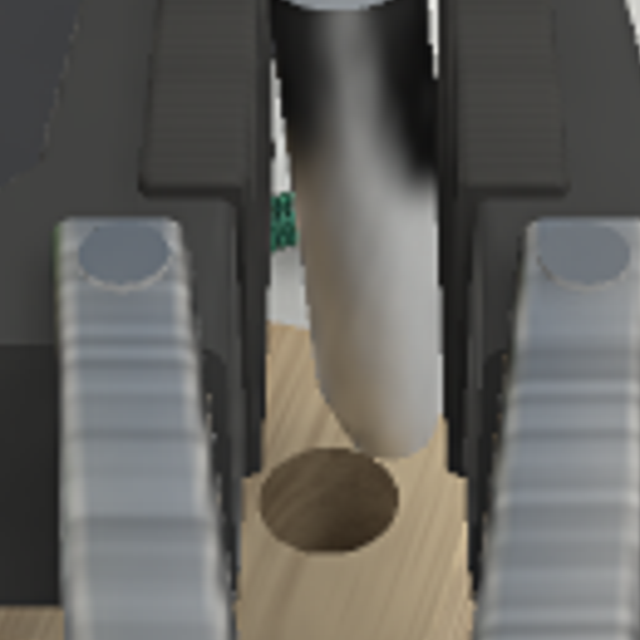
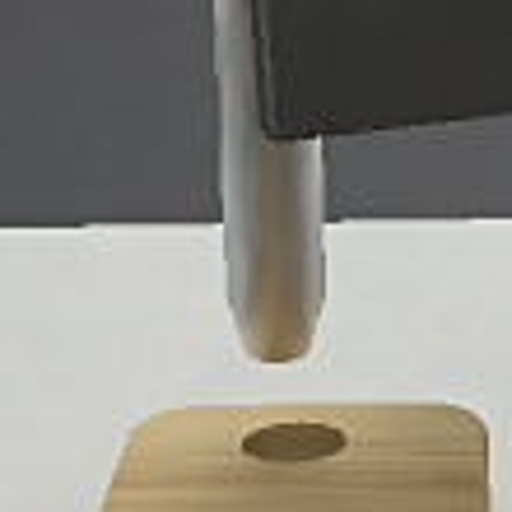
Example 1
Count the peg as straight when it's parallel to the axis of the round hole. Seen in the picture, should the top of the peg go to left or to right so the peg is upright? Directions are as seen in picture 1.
right
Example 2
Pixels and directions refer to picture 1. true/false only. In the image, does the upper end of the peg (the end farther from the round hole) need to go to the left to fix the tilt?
false
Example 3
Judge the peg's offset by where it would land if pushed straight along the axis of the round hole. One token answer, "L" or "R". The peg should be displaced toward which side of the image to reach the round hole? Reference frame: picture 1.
L
